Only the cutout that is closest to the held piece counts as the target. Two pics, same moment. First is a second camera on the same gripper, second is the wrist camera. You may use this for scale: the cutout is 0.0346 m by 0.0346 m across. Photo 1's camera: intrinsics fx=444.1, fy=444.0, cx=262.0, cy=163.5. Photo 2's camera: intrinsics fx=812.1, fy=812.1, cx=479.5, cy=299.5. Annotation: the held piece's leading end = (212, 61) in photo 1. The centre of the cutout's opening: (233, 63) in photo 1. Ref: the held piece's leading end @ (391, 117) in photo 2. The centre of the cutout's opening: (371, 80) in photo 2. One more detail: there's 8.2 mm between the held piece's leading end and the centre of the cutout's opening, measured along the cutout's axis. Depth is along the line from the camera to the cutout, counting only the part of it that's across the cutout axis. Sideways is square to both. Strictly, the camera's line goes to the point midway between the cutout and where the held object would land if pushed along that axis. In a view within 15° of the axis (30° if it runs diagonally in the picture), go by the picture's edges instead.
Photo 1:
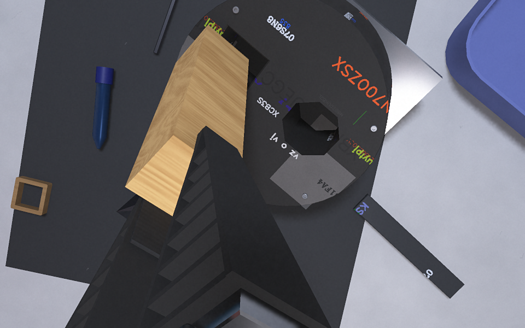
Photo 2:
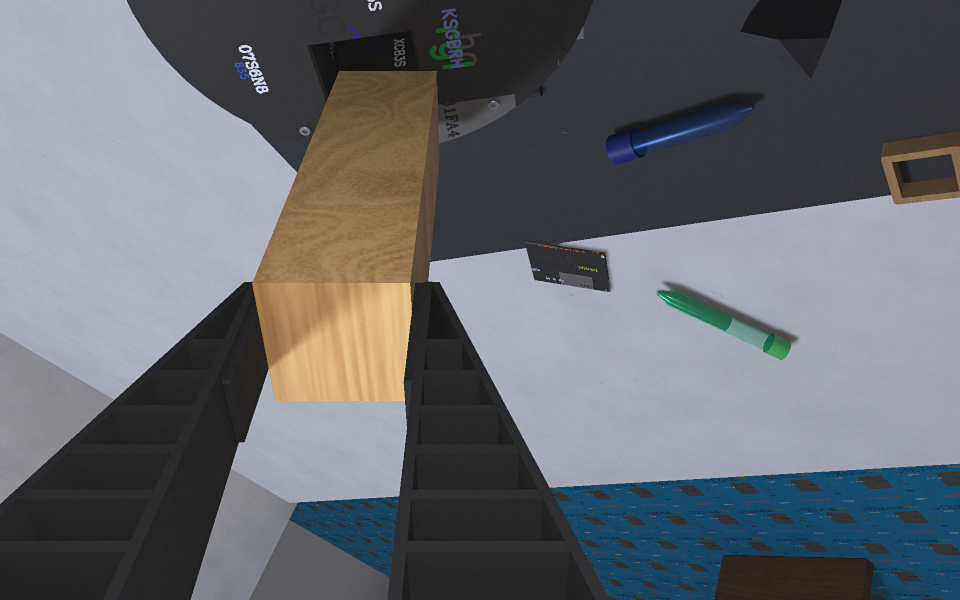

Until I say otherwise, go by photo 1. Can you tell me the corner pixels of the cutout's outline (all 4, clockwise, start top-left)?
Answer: (227, 26), (267, 61), (239, 99), (200, 66)
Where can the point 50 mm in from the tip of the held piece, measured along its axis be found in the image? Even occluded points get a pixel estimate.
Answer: (204, 95)
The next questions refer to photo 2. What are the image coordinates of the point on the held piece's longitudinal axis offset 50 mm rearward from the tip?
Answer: (376, 180)
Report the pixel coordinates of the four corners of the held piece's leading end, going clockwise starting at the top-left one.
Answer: (339, 71), (436, 71), (439, 160), (348, 160)
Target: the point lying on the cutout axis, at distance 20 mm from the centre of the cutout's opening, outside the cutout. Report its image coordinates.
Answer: (371, 118)
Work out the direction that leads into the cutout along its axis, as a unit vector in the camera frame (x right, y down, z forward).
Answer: [-0.08, -0.81, 0.58]
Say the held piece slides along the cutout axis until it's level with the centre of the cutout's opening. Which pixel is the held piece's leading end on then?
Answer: (390, 102)
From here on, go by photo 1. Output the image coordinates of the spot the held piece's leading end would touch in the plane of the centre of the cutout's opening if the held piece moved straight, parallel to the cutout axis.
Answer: (217, 58)
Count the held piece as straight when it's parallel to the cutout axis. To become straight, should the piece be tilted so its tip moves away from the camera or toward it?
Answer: It should be tilted so its tip moves toward the camera.
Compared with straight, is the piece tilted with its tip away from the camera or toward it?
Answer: It's tilted with its tip away from the camera.
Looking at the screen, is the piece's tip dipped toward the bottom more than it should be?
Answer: No
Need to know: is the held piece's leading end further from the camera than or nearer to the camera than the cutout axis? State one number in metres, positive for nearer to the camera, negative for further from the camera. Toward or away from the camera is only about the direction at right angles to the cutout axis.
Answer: -0.0087
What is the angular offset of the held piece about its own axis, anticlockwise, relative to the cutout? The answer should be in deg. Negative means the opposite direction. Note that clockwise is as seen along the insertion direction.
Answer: -7
